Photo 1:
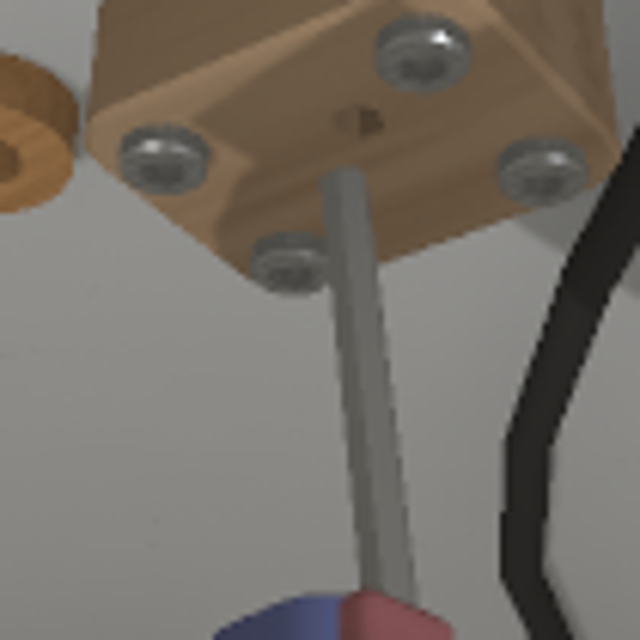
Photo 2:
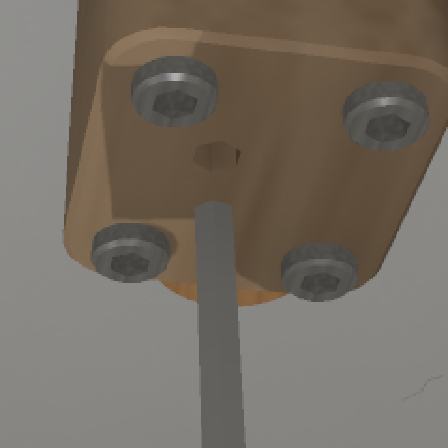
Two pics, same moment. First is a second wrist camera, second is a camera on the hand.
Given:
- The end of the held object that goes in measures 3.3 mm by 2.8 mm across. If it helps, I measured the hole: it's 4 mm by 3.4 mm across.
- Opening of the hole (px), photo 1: [357, 121]
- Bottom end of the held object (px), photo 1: [343, 179]
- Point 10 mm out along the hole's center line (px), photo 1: [358, 247]
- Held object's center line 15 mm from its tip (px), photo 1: [365, 376]
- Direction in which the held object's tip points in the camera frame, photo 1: [-0.09, -0.66, 0.75]
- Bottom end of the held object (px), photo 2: [213, 212]
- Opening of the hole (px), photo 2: [216, 156]
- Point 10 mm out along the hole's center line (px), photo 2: [218, 269]
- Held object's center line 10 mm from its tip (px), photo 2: [218, 322]
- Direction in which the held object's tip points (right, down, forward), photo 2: [-0.02, -0.63, 0.78]
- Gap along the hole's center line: 4.3 mm
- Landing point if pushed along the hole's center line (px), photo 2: [213, 164]
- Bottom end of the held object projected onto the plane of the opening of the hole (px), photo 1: [343, 126]
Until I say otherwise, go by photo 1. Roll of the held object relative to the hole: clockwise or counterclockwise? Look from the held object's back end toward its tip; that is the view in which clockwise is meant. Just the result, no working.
Counterclockwise
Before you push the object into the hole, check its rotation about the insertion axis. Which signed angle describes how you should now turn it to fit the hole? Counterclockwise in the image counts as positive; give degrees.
-12°
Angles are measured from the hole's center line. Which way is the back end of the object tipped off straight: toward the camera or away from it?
The back end is tipped toward the camera.
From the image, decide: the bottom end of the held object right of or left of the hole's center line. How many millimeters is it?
1.0 mm left
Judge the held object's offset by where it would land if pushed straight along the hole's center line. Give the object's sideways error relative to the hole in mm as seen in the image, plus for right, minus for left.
-1.0 mm
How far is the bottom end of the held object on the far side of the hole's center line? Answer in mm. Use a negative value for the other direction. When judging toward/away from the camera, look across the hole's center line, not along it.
0.5
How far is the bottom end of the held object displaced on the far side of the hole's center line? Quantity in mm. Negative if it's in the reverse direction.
0.5
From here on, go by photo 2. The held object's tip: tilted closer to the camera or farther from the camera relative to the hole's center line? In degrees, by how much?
6 degrees farther
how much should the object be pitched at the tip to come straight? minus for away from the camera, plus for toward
+6°
